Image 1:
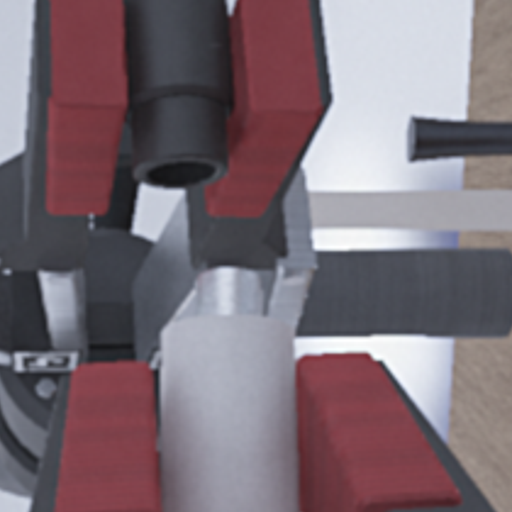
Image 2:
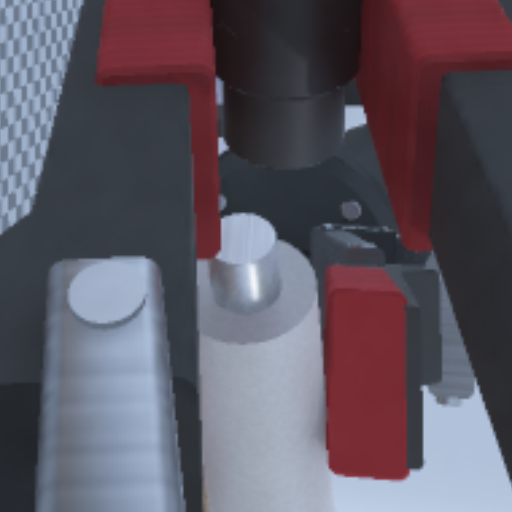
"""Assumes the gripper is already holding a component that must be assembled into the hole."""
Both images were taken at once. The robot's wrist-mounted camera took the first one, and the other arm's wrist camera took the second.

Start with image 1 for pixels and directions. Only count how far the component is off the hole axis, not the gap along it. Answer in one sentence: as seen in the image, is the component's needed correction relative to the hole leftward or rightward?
Its needed correction is leftward.

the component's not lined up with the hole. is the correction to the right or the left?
to the left

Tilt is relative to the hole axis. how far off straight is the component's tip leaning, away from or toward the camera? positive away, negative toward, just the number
+7°

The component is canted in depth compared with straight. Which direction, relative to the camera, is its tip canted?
Away from the camera

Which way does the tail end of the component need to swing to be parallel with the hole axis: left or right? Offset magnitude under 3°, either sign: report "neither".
right

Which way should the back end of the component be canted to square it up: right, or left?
It should be canted right.

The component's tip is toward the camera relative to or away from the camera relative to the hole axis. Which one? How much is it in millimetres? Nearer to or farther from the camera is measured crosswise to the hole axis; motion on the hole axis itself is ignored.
toward, 3.1 mm

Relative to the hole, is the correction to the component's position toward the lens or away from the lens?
Away from the lens
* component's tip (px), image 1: [228, 279]
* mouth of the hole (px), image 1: [181, 174]
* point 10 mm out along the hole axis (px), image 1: [186, 243]
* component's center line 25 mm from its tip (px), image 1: [228, 465]
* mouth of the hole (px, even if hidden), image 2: [283, 137]
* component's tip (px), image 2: [240, 237]
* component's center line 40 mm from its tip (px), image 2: [267, 466]
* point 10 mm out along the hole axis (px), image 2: [282, 213]
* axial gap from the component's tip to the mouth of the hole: 16.3 mm
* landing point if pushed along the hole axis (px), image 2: [239, 118]
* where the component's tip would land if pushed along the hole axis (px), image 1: [220, 163]

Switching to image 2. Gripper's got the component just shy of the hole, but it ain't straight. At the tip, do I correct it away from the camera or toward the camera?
Away

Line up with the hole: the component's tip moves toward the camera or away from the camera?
toward

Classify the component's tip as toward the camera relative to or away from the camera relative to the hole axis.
away

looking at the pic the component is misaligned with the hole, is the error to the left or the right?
to the left
